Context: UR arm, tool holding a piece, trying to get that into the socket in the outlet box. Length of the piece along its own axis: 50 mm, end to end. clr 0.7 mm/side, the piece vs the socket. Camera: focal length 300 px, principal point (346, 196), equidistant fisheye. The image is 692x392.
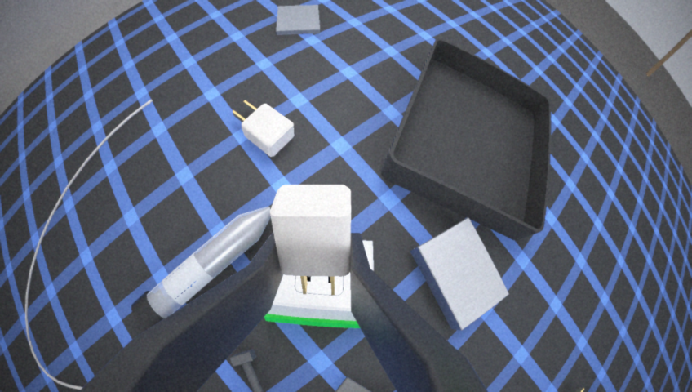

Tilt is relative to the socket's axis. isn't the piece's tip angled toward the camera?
yes
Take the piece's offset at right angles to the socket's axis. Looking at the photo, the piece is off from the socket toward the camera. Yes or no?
Yes
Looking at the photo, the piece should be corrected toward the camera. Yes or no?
No
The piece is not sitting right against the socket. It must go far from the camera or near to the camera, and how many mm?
Far from the camera, by 20.6 mm.
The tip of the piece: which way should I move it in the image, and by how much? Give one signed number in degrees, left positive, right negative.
8°
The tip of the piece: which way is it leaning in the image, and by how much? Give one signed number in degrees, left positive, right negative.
-8°
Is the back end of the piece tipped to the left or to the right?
left
